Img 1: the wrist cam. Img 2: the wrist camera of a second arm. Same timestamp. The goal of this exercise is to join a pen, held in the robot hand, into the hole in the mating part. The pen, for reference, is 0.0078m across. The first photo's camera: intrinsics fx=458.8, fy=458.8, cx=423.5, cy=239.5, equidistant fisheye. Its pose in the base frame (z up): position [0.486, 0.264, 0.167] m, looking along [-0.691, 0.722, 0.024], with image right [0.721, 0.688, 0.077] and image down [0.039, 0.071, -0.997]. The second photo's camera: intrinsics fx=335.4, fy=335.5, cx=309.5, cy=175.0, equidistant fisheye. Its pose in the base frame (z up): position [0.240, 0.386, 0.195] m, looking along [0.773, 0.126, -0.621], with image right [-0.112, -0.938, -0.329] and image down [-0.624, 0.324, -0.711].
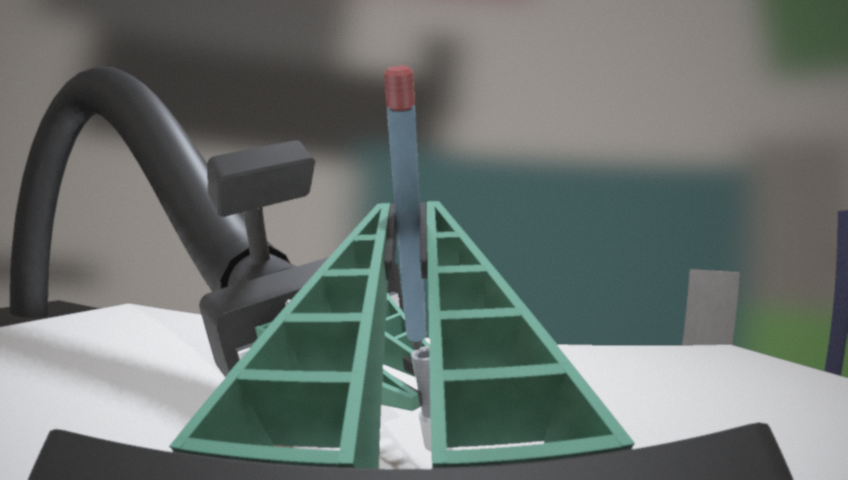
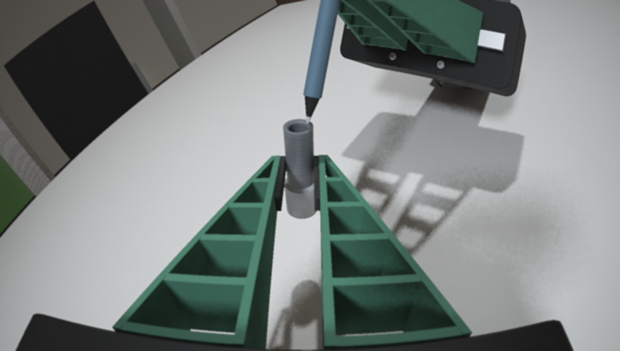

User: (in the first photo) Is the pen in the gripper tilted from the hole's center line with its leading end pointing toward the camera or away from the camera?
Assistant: Away

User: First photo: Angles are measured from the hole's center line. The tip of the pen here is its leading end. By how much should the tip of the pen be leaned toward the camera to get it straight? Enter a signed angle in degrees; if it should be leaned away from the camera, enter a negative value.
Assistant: 24.7°

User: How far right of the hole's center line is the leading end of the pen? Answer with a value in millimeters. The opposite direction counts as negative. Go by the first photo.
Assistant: -4

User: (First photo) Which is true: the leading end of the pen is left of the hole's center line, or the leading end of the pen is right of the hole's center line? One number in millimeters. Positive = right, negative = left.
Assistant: -4

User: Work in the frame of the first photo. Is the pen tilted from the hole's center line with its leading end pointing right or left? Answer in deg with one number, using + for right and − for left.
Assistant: -3.5

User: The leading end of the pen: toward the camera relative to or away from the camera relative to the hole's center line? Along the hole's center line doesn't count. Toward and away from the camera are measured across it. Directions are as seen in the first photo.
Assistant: Toward

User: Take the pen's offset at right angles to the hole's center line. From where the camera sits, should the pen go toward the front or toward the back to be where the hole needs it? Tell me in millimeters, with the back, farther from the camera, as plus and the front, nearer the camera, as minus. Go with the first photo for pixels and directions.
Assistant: +2 mm
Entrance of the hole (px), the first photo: [426, 352]
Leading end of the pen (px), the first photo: [417, 352]
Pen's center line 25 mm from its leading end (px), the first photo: [414, 309]
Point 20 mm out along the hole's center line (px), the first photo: [419, 308]
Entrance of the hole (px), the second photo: [298, 126]
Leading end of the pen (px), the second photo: [307, 123]
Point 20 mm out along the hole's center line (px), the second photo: [296, 82]
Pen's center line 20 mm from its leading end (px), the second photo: [316, 75]
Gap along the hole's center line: 2 mm
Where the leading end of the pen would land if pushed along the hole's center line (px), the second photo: [307, 126]
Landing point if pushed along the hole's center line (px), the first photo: [418, 356]

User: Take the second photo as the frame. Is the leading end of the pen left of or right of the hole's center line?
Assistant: Right

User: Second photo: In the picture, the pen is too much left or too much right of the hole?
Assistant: Too much right
